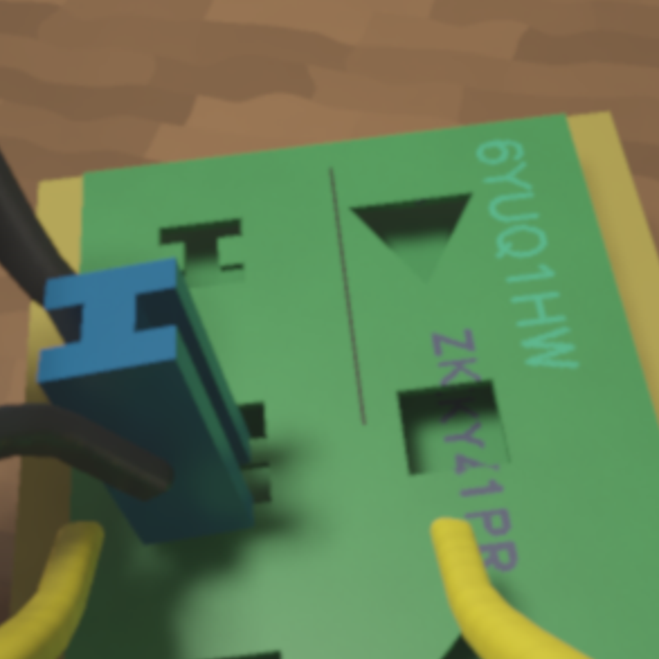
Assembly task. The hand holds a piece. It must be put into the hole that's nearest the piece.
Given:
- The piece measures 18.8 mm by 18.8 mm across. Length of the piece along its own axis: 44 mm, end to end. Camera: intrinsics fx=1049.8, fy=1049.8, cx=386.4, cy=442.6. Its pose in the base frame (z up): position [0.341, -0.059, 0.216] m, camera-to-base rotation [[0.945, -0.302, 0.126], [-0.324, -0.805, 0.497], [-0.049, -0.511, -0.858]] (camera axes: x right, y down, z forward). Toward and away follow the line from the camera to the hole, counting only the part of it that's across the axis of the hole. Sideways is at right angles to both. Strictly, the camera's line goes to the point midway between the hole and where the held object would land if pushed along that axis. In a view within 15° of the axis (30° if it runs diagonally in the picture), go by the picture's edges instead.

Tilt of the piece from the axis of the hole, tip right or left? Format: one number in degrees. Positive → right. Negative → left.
3
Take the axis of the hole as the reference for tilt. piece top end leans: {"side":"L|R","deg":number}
{"side":"L","deg":3}
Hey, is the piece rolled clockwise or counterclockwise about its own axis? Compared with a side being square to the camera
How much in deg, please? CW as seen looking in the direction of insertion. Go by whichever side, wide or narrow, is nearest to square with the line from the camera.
Clockwise, 22 degrees
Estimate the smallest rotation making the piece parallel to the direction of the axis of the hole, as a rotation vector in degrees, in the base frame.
[5, 3, 0]
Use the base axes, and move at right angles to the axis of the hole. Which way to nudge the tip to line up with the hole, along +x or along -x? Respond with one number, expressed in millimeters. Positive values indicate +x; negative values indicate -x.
3.2
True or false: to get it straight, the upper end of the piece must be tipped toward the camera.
True
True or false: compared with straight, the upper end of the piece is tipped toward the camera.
False
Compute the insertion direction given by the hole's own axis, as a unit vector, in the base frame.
[0.00, 0.00, -1.00]
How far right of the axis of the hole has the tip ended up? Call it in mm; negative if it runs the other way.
-3.8
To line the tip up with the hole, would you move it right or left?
Right
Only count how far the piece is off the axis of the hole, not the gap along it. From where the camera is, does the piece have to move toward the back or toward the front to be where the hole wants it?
back
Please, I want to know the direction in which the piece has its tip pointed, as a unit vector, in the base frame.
[0.05, -0.09, -0.99]
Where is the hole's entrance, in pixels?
[209, 457]
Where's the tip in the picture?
[198, 489]
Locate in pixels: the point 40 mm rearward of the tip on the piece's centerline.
[119, 338]
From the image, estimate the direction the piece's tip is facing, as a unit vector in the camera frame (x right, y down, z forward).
[0.13, 0.57, 0.81]
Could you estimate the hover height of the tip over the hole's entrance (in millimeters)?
3.2 mm
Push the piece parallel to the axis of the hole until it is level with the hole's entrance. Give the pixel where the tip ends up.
[201, 498]
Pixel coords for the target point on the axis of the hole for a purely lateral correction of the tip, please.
[205, 448]
